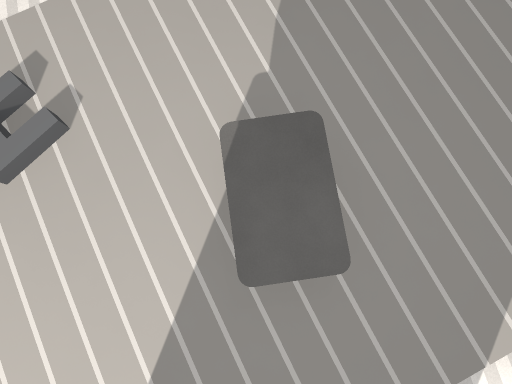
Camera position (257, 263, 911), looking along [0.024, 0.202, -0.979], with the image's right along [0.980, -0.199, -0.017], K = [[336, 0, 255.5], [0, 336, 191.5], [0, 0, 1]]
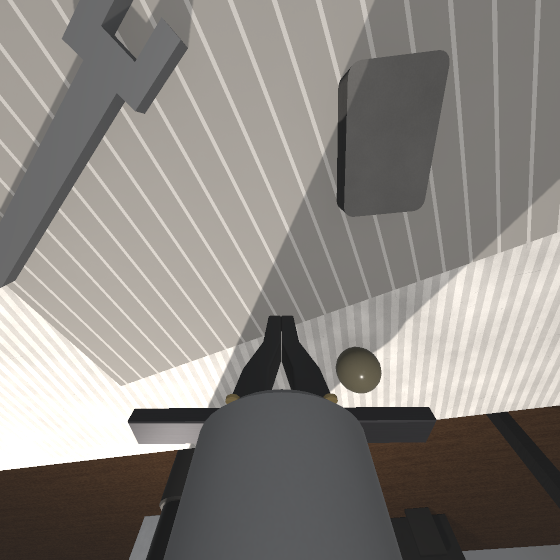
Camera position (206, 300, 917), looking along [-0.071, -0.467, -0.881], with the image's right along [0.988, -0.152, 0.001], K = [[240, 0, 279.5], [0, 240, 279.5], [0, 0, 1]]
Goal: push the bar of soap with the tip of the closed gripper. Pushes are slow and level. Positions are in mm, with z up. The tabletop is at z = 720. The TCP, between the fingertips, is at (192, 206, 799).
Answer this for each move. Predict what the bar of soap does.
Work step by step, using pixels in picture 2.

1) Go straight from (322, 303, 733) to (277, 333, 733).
Center of mass: (382, 145)
Path: (460, 113) to (390, 67)
Looking along the push, its line passes 35 mm right of the center of mass.
Pushing on the right turns it counterclockwise.
Answer: It slides, and turns counterclockwise by about 35° (seen from above).
